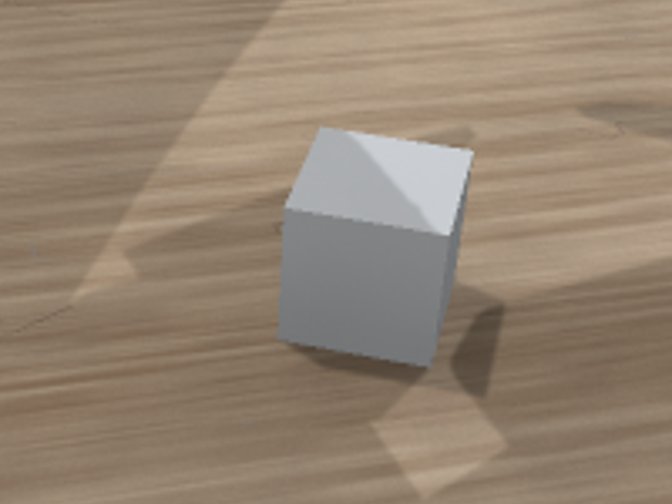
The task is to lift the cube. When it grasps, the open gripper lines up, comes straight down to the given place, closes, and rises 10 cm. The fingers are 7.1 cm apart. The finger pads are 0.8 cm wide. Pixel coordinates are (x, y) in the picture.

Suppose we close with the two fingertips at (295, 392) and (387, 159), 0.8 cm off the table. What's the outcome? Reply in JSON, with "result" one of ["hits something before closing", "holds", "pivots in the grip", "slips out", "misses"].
{"result": "holds"}
